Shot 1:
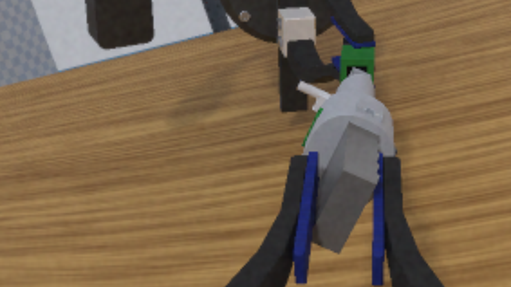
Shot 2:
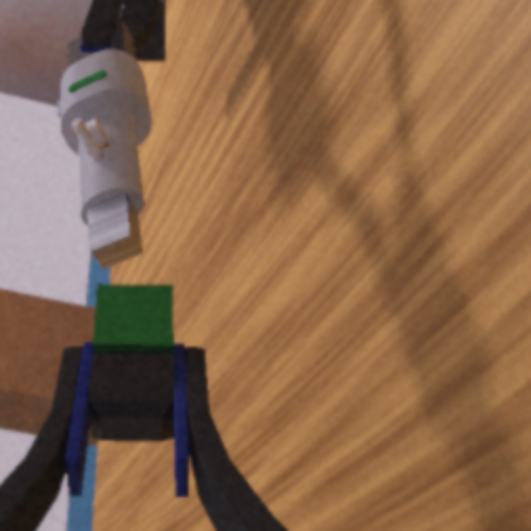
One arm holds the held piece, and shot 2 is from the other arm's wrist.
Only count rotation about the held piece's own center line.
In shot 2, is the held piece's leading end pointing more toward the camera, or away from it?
Toward

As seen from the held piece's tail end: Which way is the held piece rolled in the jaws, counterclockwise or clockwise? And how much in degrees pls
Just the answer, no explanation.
25° clockwise

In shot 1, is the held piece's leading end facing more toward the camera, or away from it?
Away
